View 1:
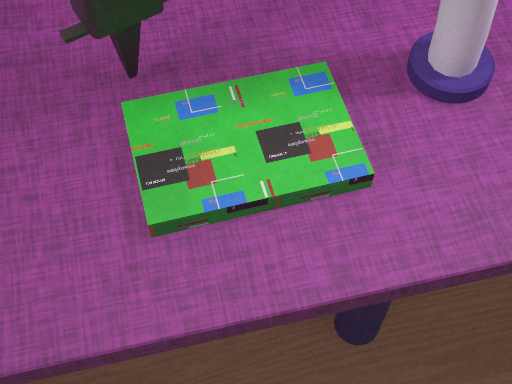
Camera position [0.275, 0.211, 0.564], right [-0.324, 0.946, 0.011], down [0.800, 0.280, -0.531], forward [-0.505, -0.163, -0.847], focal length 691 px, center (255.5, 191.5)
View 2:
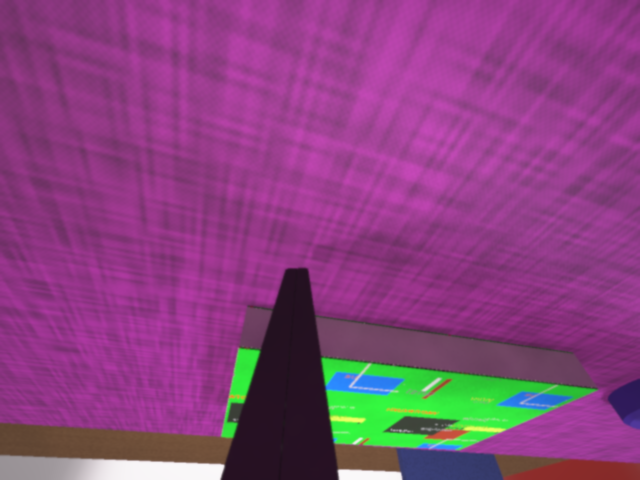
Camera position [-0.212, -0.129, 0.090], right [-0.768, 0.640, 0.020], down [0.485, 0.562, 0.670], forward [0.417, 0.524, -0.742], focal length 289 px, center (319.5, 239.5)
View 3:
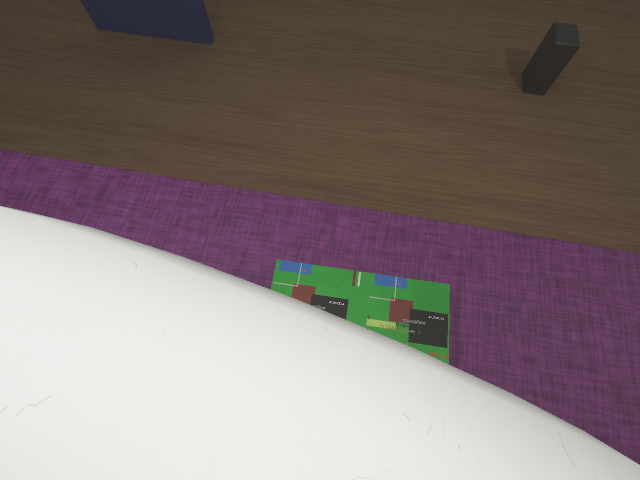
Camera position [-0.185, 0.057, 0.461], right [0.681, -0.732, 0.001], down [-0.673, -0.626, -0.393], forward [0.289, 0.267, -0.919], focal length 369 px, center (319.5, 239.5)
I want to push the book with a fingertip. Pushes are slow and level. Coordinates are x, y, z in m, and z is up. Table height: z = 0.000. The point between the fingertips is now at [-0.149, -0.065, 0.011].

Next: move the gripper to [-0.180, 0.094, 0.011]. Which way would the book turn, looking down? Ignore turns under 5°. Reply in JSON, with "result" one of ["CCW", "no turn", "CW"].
{"result": "CW"}

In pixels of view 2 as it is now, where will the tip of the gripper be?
[498, 373]

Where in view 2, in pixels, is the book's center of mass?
[383, 398]

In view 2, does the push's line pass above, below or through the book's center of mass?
Above it
